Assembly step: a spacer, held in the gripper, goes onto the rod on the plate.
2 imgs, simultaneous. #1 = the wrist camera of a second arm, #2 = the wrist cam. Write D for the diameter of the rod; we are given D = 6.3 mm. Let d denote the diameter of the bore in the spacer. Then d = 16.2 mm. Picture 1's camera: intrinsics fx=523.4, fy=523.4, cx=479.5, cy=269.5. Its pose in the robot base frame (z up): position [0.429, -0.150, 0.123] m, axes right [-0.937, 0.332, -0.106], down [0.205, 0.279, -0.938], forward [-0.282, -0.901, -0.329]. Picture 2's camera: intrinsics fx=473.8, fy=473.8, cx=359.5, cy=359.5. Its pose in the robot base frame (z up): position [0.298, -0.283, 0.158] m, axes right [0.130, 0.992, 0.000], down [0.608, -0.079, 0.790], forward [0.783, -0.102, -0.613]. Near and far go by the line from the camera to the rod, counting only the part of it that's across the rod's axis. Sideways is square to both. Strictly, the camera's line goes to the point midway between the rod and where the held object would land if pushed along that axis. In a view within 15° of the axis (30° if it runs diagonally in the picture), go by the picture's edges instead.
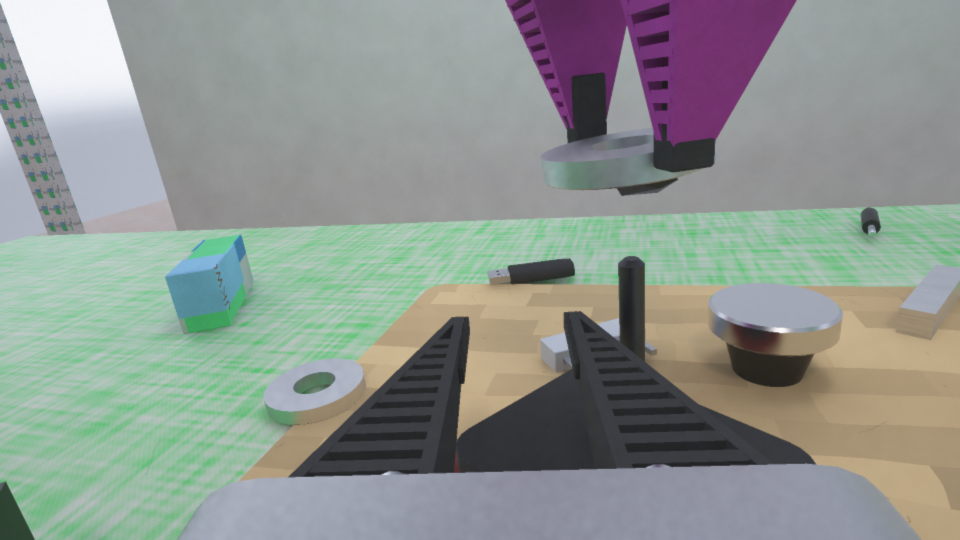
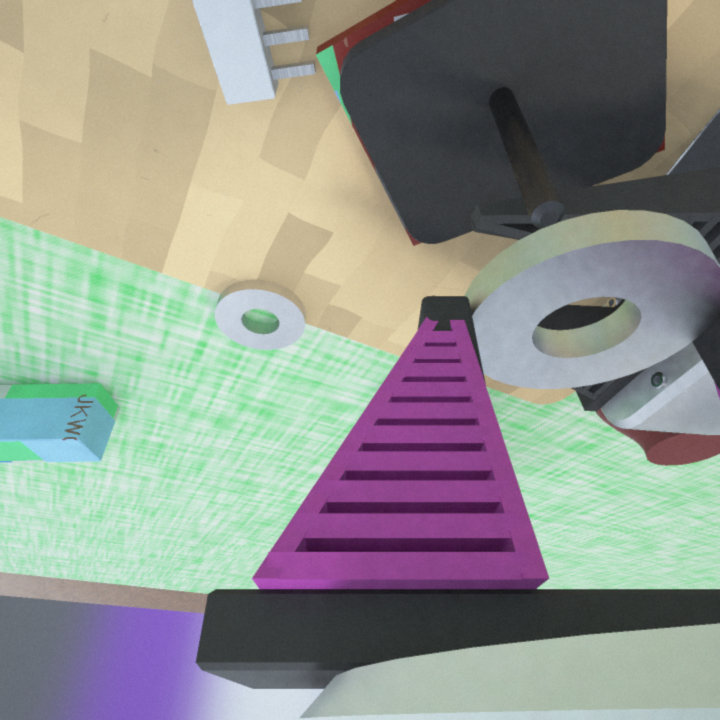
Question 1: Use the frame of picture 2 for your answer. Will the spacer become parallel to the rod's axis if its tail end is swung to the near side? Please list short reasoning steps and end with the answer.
If it were straight, the spacer would be seen about 50° from end-on
It's seen about 53° from end-on
Its tail end leans 53 - 50 = 3° to the far side, so its leading end points to the near side
=> yes
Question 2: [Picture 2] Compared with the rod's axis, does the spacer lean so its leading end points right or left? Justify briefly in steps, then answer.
Leading end at [576, 301]
10 mm back along its center line: [591, 350]
If it were straight, that would be at [594, 347]
The difference has a component of 3.8 px left
At about 7.15 px/mm, that's 3.8 / 7.15 = 0.5 mm
Its tail end leans asin(0.5 / 10) = 3° that way, so its leading end points right
=> right
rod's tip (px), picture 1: [631, 258]
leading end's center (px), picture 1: [626, 168]
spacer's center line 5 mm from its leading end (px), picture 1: [624, 146]
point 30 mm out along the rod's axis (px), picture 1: [629, 131]
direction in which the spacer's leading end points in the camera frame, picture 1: [0.18, 0.93, 0.33]
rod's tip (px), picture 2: [549, 219]
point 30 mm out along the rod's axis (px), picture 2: [596, 336]
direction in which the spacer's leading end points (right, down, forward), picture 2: [0.01, -0.84, 0.55]
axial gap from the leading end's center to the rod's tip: 21.7 mm
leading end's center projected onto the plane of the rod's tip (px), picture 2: [544, 221]
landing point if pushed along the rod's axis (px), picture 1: [627, 257]
